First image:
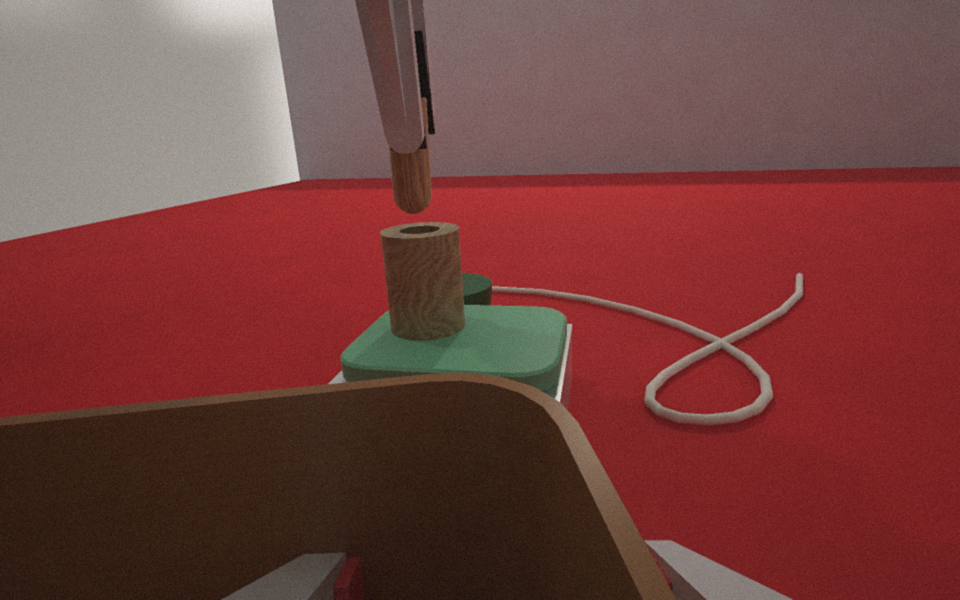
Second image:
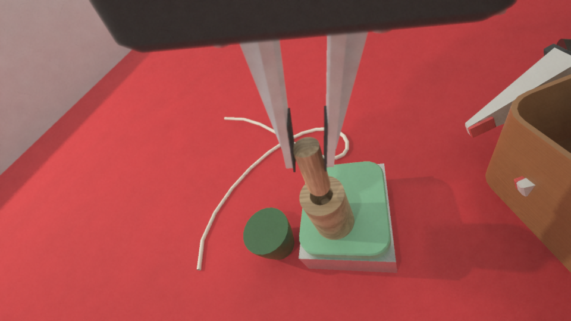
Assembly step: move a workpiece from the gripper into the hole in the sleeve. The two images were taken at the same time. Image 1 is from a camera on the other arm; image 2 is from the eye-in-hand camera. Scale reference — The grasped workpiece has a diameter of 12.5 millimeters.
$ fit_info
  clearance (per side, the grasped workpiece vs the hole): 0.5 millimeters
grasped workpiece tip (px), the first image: (413, 213)
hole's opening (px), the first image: (419, 229)
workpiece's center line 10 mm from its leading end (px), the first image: (411, 182)
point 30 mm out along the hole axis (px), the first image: (411, 135)
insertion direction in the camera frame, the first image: [0.05, 0.95, 0.32]
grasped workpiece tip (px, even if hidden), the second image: (320, 190)
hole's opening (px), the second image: (321, 194)
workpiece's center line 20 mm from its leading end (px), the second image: (312, 168)
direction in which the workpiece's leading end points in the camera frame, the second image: [0.29, 0.64, 0.71]
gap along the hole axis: 5.8 mm
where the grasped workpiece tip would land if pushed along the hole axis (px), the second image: (323, 196)
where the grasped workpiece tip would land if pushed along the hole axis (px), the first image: (415, 230)
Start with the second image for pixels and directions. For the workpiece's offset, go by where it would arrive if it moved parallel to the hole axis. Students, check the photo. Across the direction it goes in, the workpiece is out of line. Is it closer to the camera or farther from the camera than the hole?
Closer
